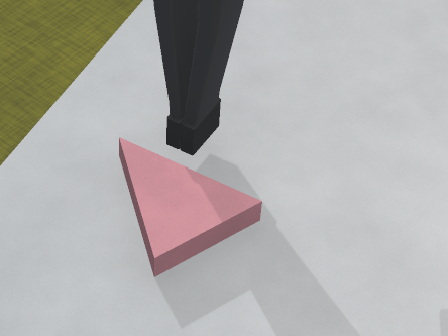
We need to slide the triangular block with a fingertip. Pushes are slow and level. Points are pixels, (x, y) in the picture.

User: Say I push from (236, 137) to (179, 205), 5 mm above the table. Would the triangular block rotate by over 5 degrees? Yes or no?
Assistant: No
